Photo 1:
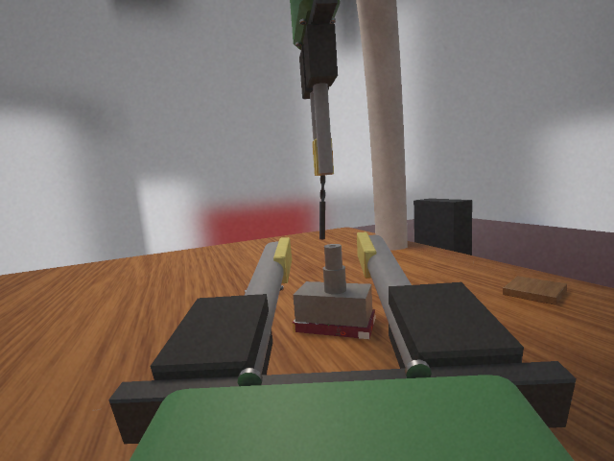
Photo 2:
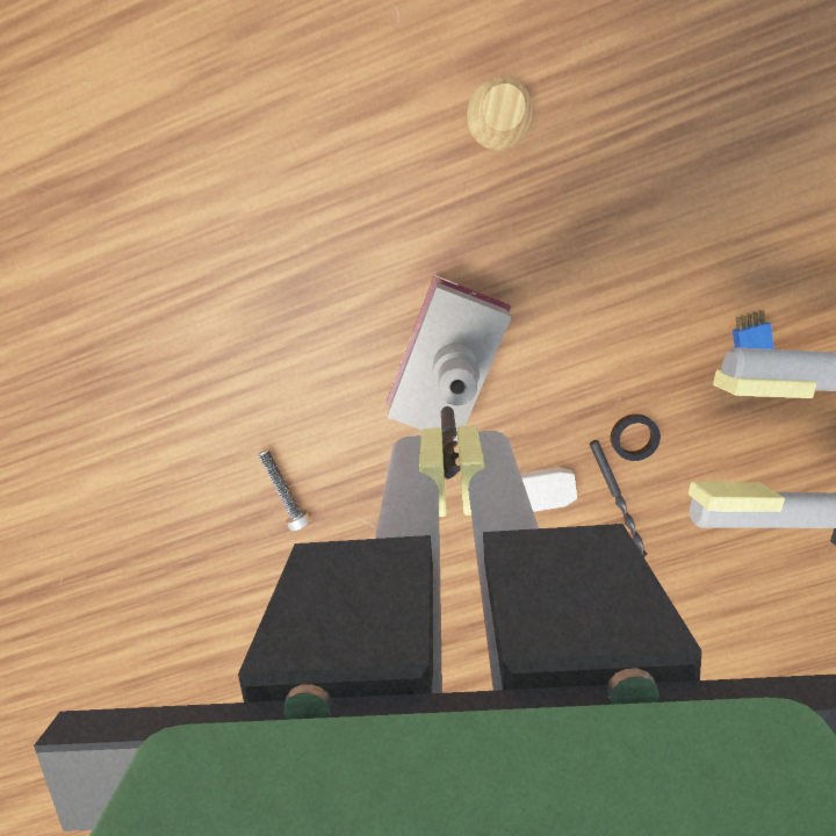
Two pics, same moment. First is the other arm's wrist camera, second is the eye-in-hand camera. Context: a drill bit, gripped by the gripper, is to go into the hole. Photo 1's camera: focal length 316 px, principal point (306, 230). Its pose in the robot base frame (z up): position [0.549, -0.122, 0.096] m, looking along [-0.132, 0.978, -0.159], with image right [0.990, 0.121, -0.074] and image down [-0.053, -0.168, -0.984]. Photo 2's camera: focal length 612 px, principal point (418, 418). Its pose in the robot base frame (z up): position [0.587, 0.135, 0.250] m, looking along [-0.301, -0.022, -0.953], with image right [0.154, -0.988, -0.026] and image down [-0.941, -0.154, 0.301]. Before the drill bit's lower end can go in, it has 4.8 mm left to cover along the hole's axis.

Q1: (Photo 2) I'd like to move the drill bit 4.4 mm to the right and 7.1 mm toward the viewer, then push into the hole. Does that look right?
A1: No. Tilt the drill bit's tail end 5° away from the viewer, pivoting on its leading end. Then make that move, and slide it straight in.
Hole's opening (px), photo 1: (332, 245)
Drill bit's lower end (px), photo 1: (322, 239)
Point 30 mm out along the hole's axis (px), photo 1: (330, 207)
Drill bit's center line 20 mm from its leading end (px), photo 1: (322, 214)
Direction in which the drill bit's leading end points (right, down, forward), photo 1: [-0.01, 0.99, 0.15]
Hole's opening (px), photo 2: (457, 387)
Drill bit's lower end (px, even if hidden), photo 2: (447, 412)
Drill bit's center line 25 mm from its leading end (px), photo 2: (448, 429)
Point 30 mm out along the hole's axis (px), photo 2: (461, 412)
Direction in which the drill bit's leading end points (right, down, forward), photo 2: [0.03, -0.22, 0.97]
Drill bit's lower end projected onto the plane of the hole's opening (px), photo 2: (447, 408)
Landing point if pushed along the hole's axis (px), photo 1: (322, 245)

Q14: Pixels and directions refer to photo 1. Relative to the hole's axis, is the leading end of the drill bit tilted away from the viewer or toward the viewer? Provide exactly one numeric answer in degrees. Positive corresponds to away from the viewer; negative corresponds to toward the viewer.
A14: -1

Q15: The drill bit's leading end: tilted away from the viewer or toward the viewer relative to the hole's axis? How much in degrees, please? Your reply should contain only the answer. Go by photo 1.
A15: 1° toward

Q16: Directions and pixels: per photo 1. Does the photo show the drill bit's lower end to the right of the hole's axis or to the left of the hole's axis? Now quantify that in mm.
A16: 7.9 mm left

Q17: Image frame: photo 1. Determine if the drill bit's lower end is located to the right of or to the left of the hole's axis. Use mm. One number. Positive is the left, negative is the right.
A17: 7.9
